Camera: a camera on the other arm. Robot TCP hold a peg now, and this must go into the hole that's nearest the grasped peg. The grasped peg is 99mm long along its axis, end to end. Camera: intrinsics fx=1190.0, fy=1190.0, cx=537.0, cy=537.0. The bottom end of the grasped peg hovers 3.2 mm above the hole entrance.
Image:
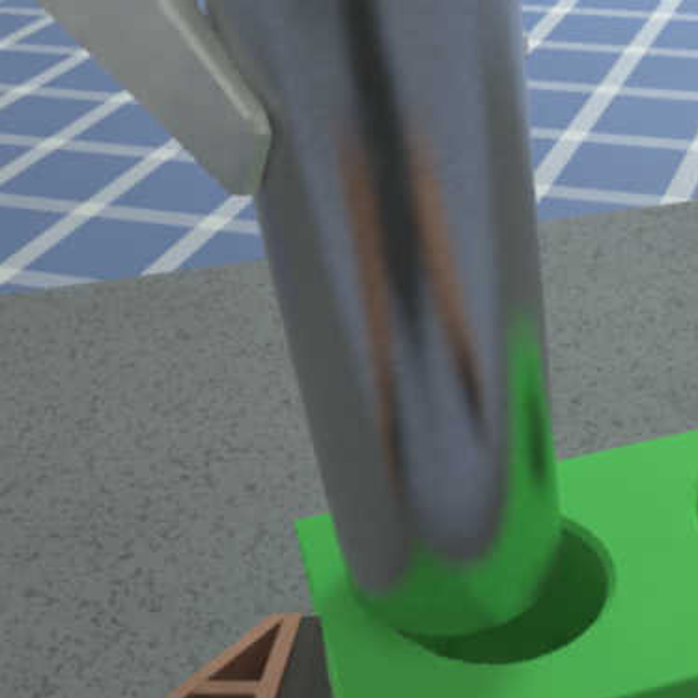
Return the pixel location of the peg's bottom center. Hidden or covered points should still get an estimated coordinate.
(453, 555)
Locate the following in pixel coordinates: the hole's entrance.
(498, 579)
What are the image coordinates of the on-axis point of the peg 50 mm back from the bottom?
(400, 224)
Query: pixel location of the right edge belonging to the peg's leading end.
(561, 542)
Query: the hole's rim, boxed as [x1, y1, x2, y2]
[389, 510, 608, 658]
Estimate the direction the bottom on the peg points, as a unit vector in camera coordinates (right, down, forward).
[0.07, 0.74, 0.67]
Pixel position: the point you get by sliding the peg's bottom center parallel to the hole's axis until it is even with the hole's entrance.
(455, 572)
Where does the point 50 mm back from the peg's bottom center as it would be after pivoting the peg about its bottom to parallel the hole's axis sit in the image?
(416, 216)
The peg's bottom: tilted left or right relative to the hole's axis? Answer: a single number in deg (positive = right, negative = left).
+2
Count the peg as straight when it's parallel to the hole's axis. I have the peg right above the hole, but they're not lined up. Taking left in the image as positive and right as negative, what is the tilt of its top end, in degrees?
2°
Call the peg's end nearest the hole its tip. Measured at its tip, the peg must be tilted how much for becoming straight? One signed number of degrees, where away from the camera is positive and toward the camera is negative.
-2°
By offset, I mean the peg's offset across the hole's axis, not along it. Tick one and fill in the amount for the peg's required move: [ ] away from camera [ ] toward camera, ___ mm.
Toward camera, 2.2 mm
